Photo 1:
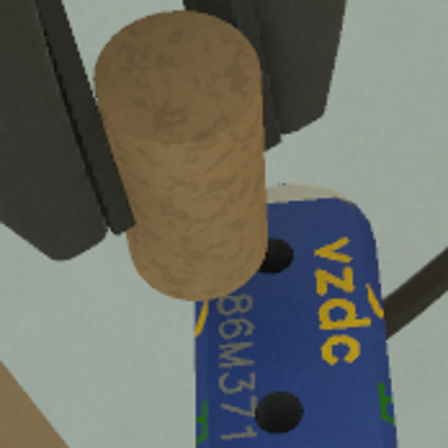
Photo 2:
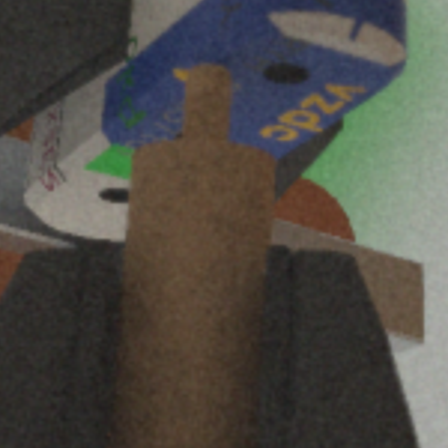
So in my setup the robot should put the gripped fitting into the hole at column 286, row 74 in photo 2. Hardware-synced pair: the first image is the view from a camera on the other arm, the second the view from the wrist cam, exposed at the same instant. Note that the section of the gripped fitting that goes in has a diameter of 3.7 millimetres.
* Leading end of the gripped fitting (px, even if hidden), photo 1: [204, 280]
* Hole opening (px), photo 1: [271, 256]
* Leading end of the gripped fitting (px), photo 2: [209, 70]
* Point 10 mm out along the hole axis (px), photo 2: [282, 188]
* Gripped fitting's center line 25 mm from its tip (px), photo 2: [189, 387]
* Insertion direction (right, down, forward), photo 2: [0.00, -0.86, 0.52]
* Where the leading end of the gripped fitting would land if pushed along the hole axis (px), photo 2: [209, 66]
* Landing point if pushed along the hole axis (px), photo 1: [204, 283]
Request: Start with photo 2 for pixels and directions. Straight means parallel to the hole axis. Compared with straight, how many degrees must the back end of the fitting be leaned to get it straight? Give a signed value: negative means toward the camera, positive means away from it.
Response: -8°
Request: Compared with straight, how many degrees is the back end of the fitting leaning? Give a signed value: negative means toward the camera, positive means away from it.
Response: +8°
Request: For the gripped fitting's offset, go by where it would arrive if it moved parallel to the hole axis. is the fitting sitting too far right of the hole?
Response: no
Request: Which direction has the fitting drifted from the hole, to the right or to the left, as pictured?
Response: It has drifted to the left.
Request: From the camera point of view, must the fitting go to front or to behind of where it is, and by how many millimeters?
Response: To behind, 1 mm
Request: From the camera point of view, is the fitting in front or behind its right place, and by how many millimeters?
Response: In front, 1 mm
